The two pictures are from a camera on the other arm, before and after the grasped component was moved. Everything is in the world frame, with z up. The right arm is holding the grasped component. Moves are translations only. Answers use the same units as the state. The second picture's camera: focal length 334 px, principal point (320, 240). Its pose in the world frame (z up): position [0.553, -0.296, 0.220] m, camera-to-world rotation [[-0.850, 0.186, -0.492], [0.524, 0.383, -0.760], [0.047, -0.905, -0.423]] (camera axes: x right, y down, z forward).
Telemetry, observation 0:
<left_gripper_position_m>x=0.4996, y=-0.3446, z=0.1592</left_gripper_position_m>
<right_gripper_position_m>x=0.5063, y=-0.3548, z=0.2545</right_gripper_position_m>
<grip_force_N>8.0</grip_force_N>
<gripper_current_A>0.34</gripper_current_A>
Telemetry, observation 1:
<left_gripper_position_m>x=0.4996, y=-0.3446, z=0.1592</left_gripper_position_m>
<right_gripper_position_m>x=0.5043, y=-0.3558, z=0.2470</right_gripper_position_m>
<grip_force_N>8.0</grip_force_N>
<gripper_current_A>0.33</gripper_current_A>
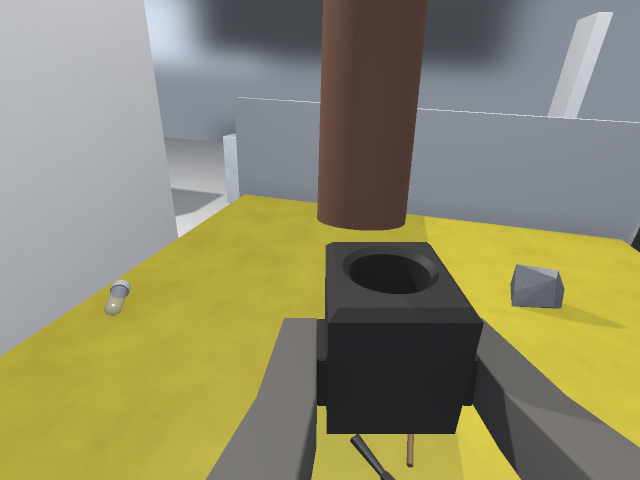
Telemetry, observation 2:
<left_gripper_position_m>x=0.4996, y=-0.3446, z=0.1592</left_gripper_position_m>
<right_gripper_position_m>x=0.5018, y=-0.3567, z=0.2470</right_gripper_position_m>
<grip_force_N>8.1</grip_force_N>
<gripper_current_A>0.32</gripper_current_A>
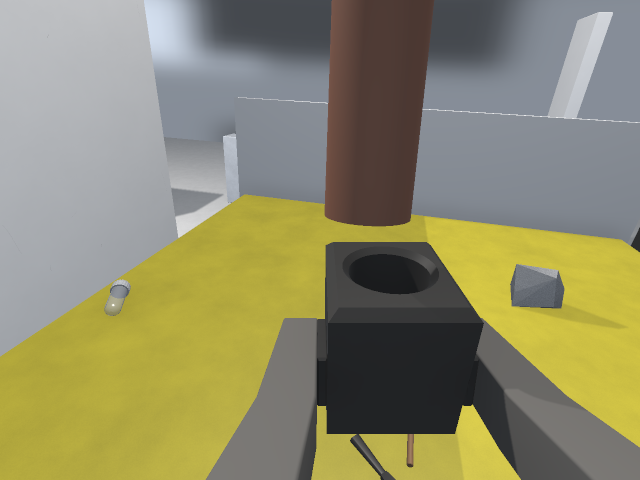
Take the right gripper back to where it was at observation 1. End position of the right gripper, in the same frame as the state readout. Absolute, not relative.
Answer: x=0.5043, y=-0.3558, z=0.2470
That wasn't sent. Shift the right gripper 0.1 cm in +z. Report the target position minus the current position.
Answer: x=0.0000, y=0.0000, z=0.0010
